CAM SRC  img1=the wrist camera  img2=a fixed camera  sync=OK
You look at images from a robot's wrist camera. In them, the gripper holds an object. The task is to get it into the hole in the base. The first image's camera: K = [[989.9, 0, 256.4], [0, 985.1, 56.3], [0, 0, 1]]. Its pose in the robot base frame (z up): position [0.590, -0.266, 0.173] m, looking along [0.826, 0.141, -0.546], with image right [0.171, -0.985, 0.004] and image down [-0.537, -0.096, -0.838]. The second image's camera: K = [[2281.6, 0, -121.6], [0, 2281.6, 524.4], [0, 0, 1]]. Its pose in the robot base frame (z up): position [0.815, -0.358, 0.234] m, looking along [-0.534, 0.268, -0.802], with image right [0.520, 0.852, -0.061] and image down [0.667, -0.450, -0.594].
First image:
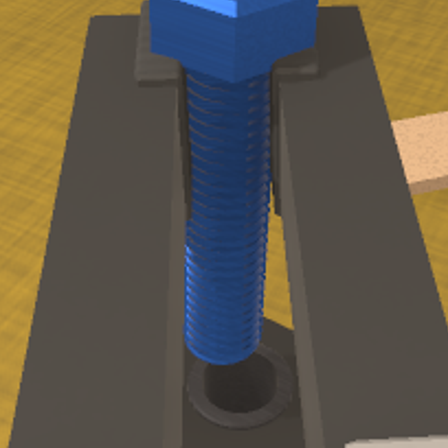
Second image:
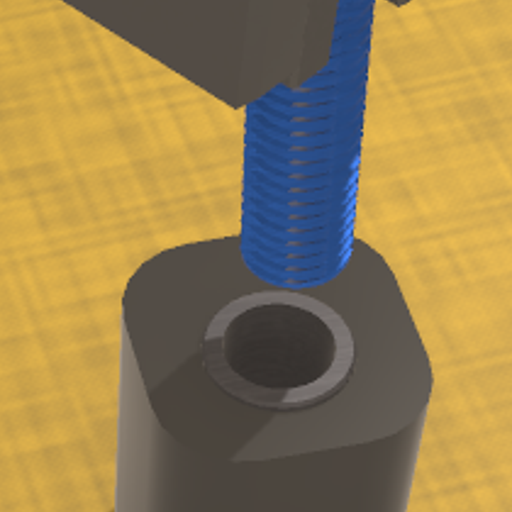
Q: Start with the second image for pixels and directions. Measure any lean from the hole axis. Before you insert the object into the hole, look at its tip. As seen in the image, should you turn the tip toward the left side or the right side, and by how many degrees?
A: The left side, 2 degrees

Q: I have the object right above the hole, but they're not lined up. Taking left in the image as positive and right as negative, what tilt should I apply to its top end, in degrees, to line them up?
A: -2°

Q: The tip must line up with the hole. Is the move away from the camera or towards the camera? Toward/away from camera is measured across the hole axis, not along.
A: towards

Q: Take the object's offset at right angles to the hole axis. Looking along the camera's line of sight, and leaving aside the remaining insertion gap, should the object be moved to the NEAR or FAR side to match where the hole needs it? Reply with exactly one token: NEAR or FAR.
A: NEAR

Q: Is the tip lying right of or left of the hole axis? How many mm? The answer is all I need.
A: right, 0.5 mm
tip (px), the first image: (222, 334)
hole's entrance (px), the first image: (240, 380)
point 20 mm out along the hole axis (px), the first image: (239, 291)
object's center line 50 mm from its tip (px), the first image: (230, 64)
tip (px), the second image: (295, 249)
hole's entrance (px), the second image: (278, 345)
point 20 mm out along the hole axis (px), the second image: (294, 217)
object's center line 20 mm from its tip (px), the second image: (304, 110)
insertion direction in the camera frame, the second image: [0.06, 0.59, 0.80]
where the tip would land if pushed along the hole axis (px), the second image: (286, 326)
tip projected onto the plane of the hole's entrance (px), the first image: (223, 387)
